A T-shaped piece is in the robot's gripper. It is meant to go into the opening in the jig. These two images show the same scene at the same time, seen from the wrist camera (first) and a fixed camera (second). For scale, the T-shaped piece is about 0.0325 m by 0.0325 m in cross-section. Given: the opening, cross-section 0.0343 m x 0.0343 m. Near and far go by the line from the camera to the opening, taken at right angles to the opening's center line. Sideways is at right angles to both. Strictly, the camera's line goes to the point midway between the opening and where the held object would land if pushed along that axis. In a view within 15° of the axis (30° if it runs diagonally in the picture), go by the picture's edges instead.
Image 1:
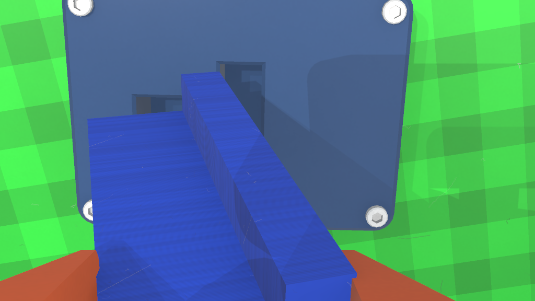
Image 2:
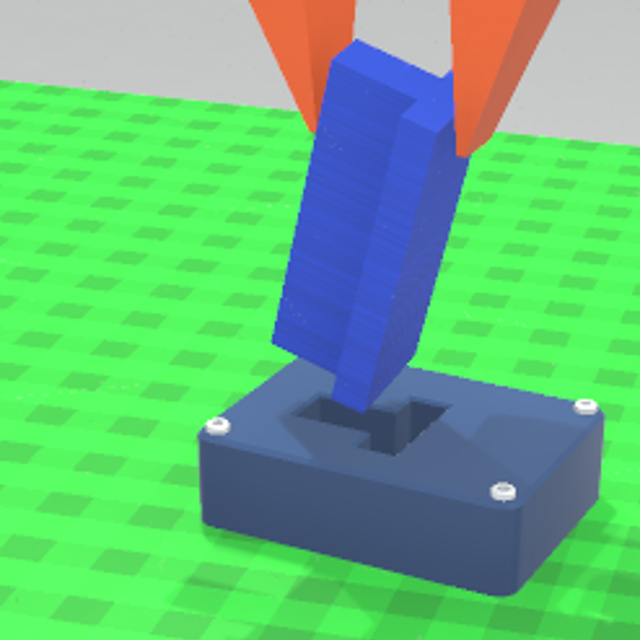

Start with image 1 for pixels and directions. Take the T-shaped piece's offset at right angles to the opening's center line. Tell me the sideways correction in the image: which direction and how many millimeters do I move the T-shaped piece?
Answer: Right, 8.2 mm

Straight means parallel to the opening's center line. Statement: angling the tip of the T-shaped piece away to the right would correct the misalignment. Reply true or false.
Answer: true

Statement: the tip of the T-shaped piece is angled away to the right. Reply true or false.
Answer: false

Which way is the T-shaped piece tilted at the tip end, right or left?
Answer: Left
